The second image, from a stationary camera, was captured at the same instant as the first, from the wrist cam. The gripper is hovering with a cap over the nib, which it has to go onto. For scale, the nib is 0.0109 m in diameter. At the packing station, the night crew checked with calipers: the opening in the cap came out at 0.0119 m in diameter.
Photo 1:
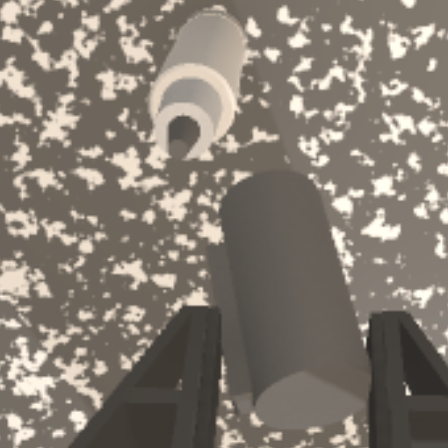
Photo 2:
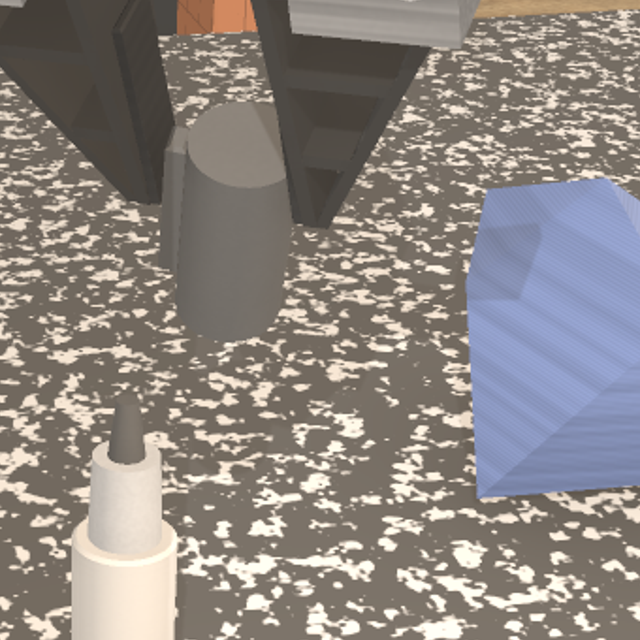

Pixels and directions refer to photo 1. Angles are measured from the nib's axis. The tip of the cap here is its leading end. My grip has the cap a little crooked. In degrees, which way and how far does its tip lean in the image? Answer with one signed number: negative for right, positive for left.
15°
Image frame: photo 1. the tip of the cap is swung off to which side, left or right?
left
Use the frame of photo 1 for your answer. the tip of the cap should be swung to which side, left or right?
right
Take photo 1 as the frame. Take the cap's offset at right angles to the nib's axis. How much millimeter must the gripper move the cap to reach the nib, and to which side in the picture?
14.1 mm to the left
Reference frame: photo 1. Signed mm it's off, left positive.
-14.1 mm
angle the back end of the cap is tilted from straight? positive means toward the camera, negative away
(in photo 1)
-22°
